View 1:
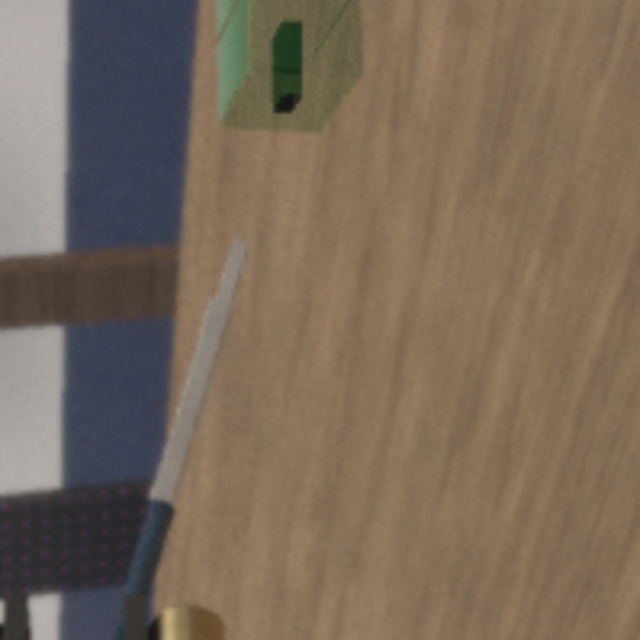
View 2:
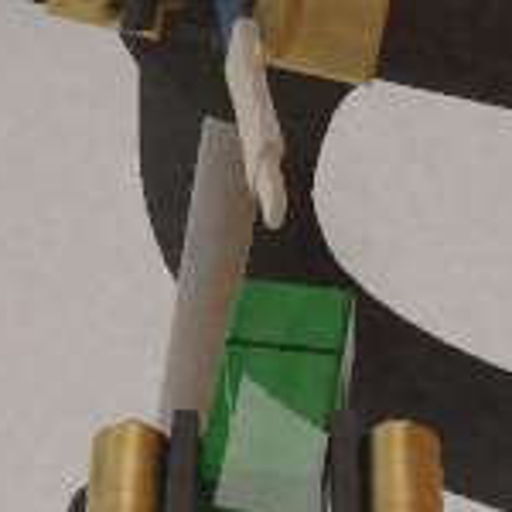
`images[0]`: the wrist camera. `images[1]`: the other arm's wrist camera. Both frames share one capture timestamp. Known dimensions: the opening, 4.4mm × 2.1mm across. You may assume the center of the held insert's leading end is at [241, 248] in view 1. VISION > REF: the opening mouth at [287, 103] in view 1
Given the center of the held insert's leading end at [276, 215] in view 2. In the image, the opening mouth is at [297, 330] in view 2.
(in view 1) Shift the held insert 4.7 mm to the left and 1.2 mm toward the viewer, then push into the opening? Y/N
No. That move goes the wrong way. Tilt the held insert's rear end 17 degrees to the right and 4 degrees away from the viewer, pivoting on its tip. Turn it 14 degrees clockwise, as seen from its rear end. Shift the held insert 4.7 mm to the right and 1.2 mm toward the viewer. Then push it straight in.
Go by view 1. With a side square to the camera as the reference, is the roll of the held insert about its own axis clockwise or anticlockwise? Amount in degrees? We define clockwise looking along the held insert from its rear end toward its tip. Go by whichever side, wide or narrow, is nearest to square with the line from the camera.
Unclear from this view: somewhere between 12 degrees clockwise and 28 degrees anticlockwise. I'd look again from closer, or from another side.
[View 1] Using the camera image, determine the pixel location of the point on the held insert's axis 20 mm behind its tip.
[183, 438]
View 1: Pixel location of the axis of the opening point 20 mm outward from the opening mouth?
[289, 308]
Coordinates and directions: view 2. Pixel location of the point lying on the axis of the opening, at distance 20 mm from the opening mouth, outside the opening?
[326, 193]
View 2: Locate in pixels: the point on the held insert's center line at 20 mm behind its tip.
[249, 88]
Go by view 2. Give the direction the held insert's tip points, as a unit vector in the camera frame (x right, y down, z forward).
[0.16, 0.84, -0.52]
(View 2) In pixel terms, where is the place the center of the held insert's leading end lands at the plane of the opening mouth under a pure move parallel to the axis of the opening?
[255, 309]
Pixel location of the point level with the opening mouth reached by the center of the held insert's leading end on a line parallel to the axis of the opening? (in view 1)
[240, 111]
